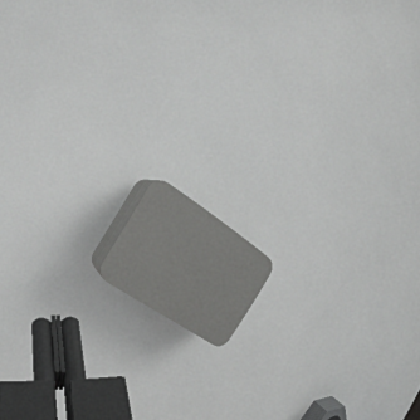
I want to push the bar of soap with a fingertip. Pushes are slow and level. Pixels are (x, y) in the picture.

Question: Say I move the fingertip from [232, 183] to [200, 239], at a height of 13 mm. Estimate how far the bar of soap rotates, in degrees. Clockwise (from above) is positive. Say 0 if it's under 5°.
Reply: 0
